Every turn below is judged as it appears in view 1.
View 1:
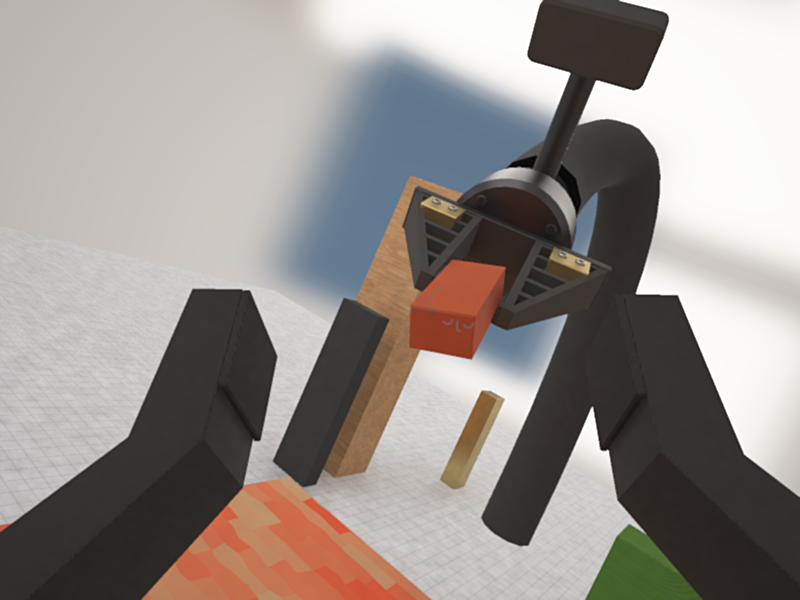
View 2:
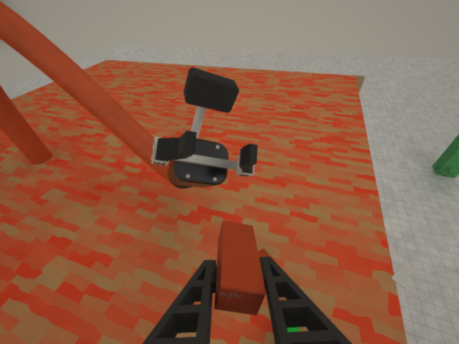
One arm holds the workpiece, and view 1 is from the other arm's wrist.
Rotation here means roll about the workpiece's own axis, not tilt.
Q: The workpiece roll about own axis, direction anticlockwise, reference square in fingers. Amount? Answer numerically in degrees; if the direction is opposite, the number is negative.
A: 16
